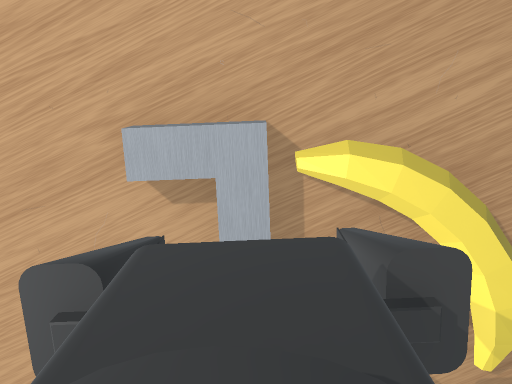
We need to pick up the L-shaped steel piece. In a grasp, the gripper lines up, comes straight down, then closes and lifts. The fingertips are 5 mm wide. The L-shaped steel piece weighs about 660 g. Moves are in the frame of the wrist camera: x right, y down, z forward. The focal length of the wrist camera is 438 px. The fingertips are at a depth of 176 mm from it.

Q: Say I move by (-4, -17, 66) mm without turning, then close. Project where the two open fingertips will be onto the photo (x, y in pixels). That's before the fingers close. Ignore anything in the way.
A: (182, 197) and (306, 191)

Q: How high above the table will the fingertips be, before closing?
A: 8 mm

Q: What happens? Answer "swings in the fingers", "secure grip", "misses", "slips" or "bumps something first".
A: secure grip

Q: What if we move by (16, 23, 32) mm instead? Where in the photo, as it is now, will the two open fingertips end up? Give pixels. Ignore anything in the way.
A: (212, 280) and (357, 274)

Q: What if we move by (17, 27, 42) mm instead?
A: (216, 285) and (355, 280)

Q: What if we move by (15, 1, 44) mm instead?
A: (213, 232) and (350, 226)

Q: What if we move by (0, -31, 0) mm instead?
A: (164, 164) and (336, 156)

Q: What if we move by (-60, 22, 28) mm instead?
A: (49, 282) and (196, 276)

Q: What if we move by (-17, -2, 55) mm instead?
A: (154, 225) and (284, 219)

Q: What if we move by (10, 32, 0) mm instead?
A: (190, 320) and (361, 313)
